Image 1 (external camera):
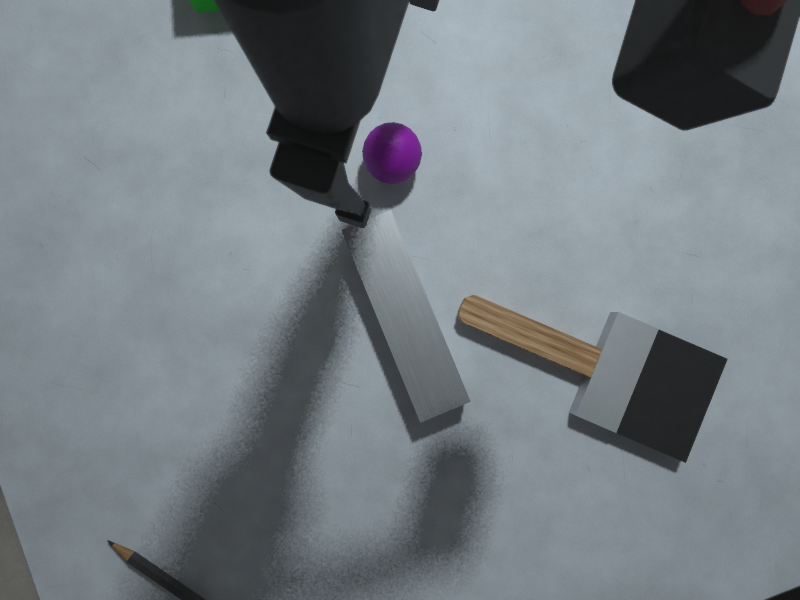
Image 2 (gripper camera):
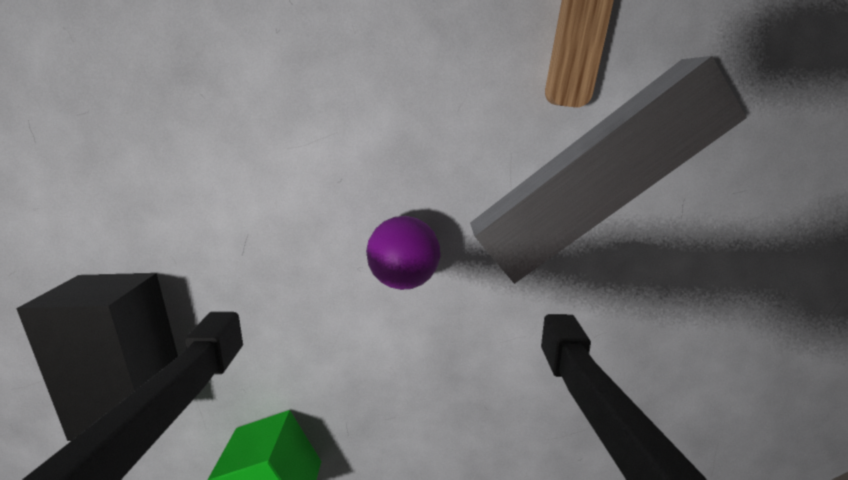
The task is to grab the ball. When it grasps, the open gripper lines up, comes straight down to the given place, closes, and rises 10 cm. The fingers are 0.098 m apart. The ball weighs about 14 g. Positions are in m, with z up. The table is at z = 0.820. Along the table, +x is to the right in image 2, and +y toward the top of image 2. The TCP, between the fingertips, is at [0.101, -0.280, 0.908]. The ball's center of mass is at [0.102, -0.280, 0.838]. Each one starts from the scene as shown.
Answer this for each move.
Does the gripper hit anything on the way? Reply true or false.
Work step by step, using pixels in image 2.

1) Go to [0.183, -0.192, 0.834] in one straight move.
Path of the gripper's tip: [392, 330] to [593, 54]
Height above the table: 0.088 m to 0.014 m
After 0.127 m, a finger hits the steel bar at [697, 92].
Answer: true

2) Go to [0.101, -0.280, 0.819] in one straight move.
Path of the gripper's tip: [392, 330] to [404, 240]
Height above the table: 0.088 m to -0.001 m
After 0.067 m, a finger hits the steel bar at [507, 268].
Answer: true
